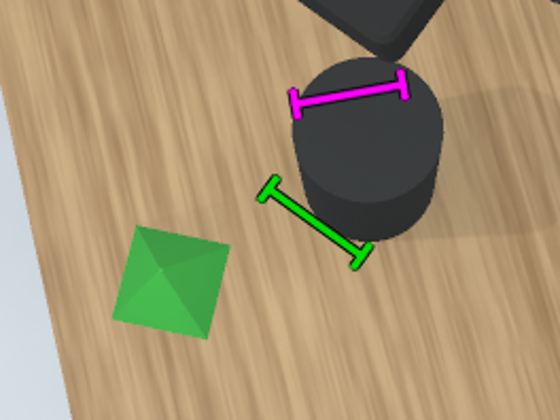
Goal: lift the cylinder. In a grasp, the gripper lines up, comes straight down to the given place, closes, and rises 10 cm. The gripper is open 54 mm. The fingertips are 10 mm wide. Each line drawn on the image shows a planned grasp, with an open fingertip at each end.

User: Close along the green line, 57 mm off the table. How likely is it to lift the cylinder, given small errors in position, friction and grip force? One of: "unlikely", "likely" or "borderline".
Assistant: unlikely
